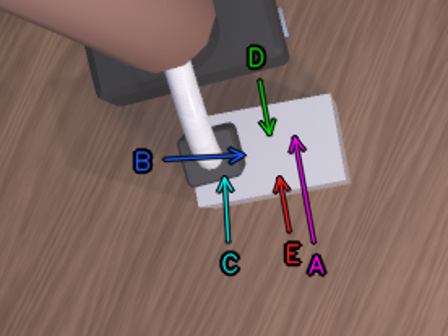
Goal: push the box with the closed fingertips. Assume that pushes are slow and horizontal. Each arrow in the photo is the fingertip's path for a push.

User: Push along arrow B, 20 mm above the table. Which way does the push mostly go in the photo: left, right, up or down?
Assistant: right

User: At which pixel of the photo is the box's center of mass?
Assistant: [271, 153]

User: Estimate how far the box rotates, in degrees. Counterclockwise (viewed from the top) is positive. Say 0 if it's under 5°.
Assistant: 0
